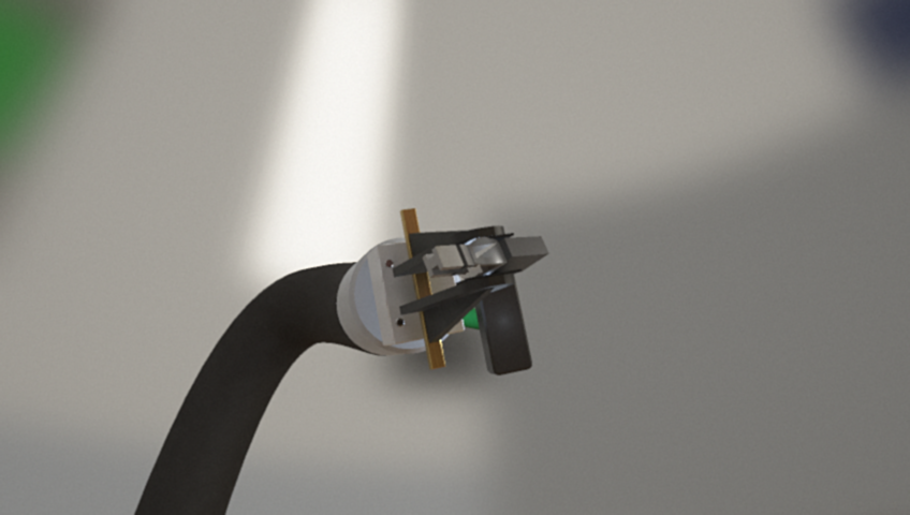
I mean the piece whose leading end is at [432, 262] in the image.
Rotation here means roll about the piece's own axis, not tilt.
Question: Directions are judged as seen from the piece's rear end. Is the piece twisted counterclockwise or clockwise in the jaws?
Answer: clockwise
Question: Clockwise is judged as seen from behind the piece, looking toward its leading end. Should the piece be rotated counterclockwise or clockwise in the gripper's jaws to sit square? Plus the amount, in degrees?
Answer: 15.4° counterclockwise
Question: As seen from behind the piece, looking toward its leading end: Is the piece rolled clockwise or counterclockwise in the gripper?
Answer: clockwise
